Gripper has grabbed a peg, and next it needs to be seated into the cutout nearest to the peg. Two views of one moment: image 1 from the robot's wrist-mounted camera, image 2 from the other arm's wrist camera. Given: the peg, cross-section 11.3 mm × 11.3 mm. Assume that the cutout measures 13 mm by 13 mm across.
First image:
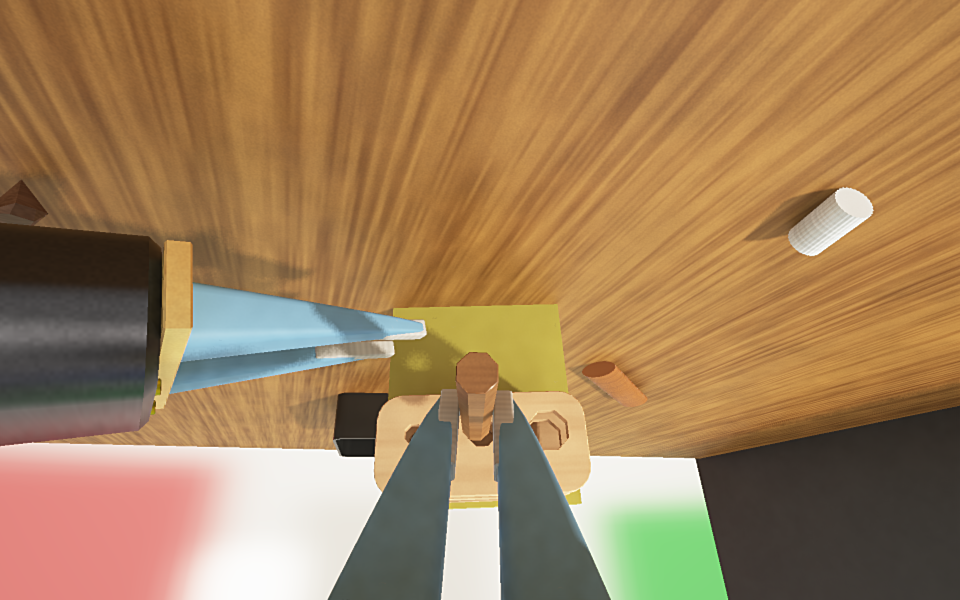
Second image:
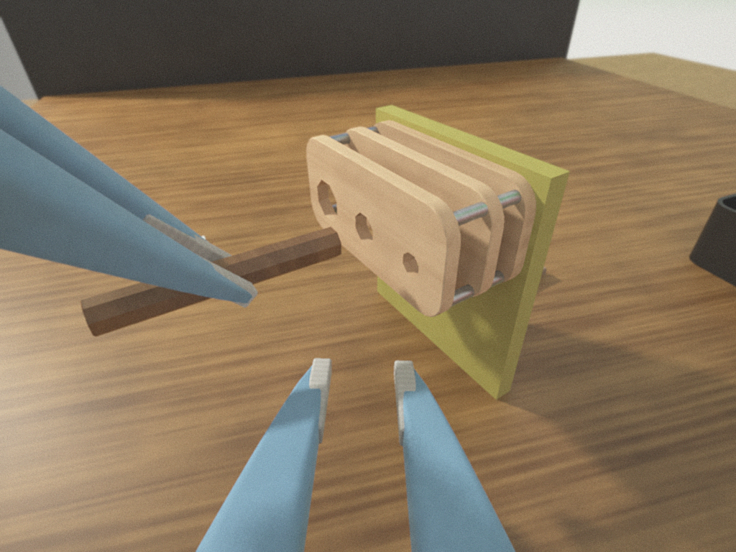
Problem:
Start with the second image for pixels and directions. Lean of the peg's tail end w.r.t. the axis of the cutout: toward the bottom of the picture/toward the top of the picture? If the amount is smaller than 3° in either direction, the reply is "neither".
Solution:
neither
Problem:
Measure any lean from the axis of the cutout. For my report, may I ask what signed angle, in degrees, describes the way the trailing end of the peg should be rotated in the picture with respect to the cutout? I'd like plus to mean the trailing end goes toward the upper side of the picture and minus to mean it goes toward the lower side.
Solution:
-2°
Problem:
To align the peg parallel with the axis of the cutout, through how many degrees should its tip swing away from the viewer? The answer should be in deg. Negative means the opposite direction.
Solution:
-1
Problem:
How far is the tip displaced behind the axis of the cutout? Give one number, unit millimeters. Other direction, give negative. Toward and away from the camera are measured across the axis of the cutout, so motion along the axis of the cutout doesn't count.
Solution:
-2.8
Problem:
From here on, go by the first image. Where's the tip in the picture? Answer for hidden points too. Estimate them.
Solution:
(475, 426)
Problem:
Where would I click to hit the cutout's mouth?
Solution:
(481, 431)
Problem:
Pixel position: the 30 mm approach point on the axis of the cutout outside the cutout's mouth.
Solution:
(482, 416)
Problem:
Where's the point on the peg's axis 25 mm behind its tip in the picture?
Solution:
(476, 415)
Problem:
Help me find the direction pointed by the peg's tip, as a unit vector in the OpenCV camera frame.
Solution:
[-0.01, 0.42, 0.91]
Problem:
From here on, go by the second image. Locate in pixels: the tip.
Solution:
(334, 241)
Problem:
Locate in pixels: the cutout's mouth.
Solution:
(363, 229)
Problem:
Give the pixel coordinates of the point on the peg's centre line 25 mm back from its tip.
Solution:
(274, 260)
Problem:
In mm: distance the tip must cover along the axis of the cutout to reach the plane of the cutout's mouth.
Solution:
15.3 mm
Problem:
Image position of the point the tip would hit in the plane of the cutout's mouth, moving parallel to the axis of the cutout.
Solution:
(367, 230)
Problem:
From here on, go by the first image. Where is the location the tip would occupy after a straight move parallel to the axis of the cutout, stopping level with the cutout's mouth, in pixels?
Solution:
(475, 433)
